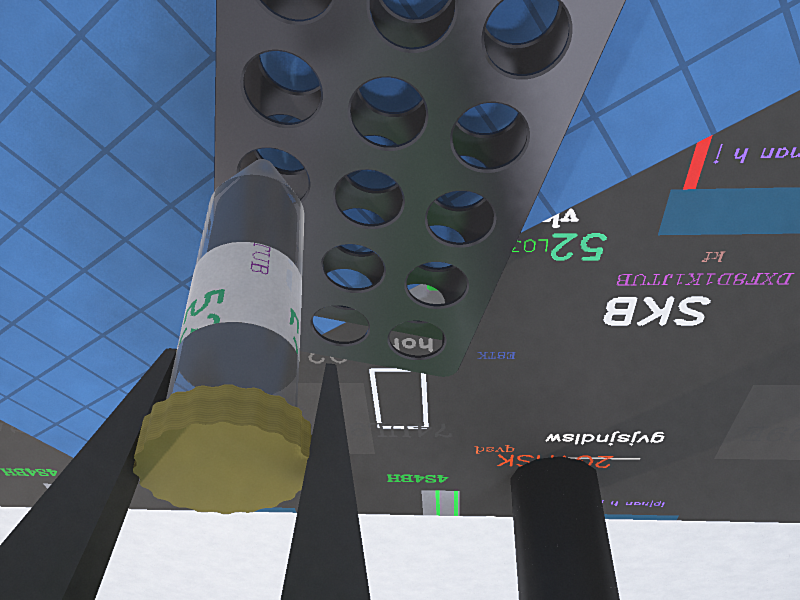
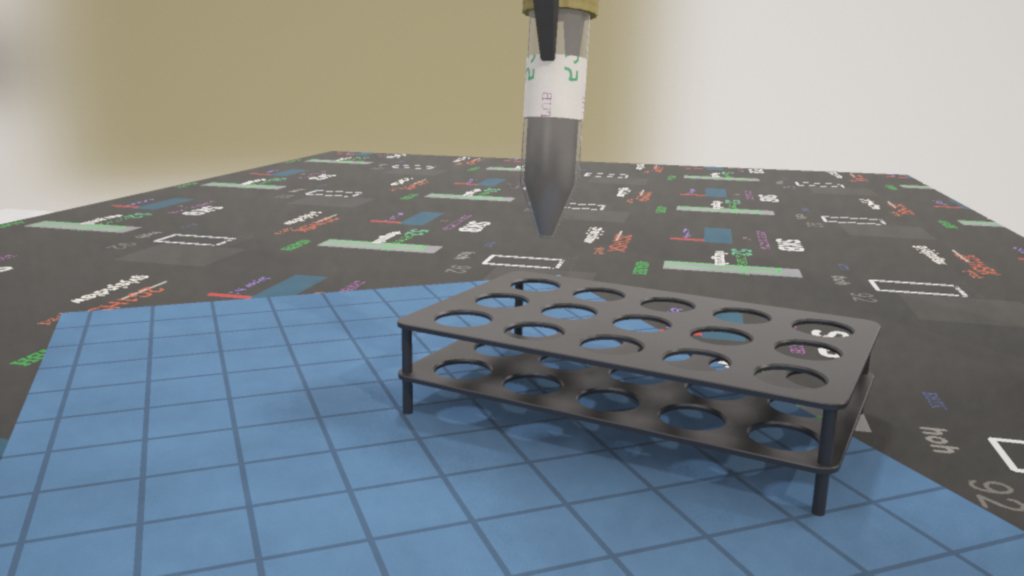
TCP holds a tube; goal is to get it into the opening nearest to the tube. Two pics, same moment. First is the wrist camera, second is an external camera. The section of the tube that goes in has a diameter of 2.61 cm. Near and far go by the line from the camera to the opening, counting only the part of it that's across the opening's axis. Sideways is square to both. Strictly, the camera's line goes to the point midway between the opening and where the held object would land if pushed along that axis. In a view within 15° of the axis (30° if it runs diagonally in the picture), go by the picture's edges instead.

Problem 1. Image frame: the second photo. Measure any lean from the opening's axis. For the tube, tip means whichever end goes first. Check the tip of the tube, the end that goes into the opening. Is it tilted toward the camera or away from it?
Toward the camera
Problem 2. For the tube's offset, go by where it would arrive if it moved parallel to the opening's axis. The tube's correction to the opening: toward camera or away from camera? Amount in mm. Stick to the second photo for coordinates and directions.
Toward camera, 0.9 mm.
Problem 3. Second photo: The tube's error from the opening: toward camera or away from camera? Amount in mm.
Away from camera, 0.9 mm.
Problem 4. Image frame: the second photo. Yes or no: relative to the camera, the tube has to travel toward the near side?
Yes
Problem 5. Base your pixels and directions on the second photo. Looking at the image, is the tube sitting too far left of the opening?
No
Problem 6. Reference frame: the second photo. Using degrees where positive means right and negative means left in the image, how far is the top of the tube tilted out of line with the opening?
2.0°
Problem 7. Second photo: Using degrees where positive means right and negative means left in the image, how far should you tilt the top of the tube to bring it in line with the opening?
-2.0°
